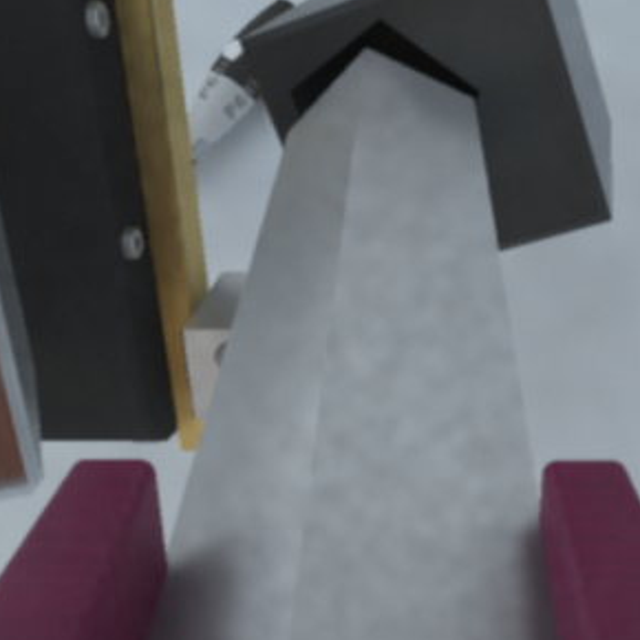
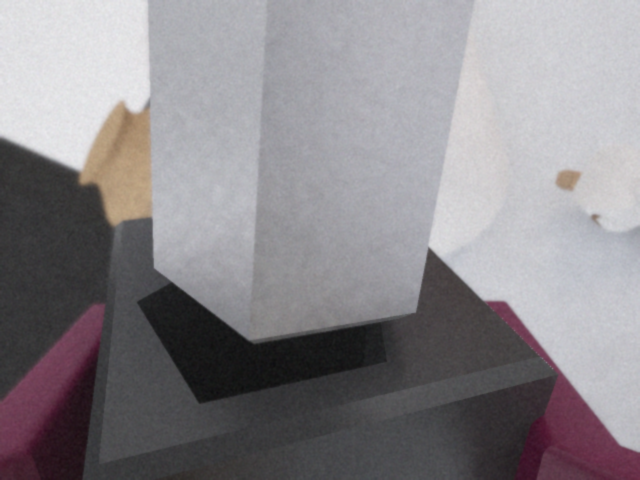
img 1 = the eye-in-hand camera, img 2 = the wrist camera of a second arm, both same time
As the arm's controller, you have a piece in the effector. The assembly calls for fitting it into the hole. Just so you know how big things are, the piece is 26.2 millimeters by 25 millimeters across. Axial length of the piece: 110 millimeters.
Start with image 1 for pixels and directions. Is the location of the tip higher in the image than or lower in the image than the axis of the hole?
lower

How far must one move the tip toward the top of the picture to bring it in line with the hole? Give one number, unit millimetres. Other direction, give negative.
2.1

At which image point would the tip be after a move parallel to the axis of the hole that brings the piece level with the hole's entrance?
[389, 137]

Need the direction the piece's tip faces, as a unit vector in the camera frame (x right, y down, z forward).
[0.01, -0.52, 0.85]

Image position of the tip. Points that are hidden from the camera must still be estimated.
[386, 141]

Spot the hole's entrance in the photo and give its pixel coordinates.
[384, 122]

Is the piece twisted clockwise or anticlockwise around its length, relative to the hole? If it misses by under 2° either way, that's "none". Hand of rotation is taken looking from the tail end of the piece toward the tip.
anticlockwise

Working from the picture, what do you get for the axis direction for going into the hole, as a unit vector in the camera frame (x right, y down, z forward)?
[0.18, -0.45, 0.88]

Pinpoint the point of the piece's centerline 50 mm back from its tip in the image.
[376, 314]

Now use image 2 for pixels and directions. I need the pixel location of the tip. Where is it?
[289, 282]

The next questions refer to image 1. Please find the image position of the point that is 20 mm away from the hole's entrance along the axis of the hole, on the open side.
[355, 162]

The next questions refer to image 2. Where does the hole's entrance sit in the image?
[269, 303]

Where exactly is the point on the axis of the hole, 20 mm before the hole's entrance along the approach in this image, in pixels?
[260, 119]

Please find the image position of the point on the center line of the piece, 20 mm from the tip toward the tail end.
[305, 85]

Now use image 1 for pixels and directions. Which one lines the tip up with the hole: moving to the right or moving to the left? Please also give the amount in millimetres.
left, 0.7 mm

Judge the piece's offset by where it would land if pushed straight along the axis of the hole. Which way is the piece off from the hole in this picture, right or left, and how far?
Right, 0.7 mm

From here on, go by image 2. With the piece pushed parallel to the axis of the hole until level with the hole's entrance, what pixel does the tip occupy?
[289, 301]

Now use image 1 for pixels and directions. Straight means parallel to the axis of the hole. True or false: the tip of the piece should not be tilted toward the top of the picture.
True

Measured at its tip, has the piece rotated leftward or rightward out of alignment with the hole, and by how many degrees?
Leftward, 9°

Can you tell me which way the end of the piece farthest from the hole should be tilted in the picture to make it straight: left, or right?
Left

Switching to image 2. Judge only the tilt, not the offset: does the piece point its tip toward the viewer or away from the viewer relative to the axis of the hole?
toward
